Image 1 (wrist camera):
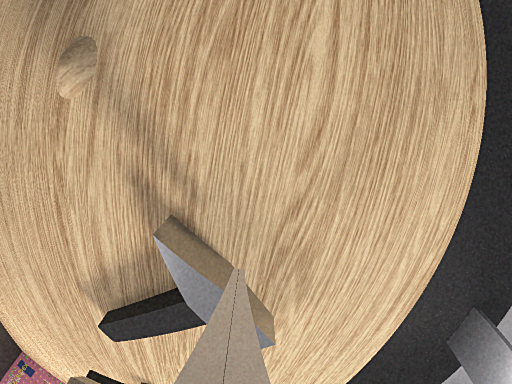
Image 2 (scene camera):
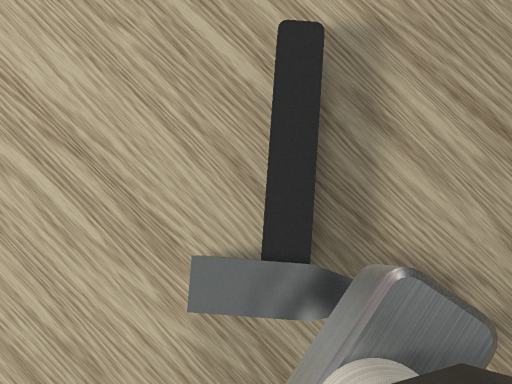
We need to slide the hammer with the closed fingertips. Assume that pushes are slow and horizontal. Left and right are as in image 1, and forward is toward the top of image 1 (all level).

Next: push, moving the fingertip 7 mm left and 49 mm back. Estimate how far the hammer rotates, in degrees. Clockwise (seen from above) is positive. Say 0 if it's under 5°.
9

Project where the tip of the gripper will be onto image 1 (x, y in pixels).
(232, 321)

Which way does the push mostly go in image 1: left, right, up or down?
down
